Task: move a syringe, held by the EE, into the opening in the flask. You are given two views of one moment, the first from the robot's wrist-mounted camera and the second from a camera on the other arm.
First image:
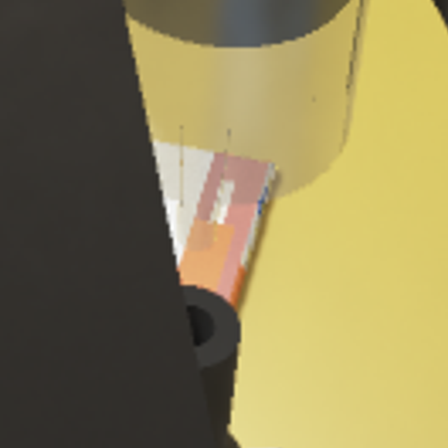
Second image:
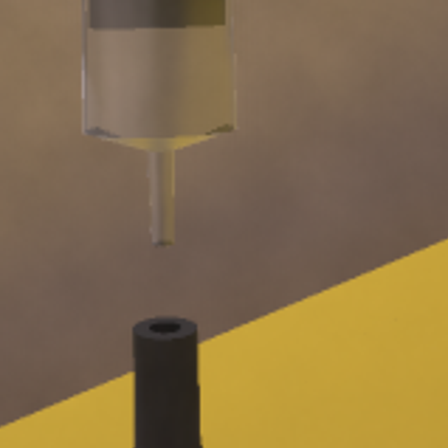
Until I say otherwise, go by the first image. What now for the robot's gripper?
It's lined up and straight, so slide it straight in.
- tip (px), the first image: (196, 237)
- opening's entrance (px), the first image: (188, 325)
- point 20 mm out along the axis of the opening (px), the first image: (204, 170)
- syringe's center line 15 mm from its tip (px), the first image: (207, 113)
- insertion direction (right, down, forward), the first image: [-0.01, 0.82, 0.57]
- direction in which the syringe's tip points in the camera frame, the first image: [0.00, 0.82, 0.57]
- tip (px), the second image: (162, 243)
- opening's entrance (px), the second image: (165, 327)
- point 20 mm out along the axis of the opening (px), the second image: (162, 185)
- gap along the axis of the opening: 11.7 mm
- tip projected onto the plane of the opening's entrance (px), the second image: (164, 327)
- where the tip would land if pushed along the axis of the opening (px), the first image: (187, 325)
